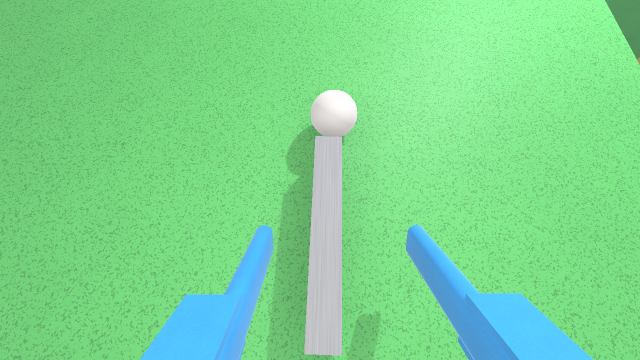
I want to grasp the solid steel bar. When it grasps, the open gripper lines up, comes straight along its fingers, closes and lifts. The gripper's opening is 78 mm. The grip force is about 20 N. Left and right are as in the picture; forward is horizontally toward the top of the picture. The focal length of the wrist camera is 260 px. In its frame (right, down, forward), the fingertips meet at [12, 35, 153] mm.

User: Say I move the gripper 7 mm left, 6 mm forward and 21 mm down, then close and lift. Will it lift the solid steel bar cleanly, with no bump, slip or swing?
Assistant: Yes
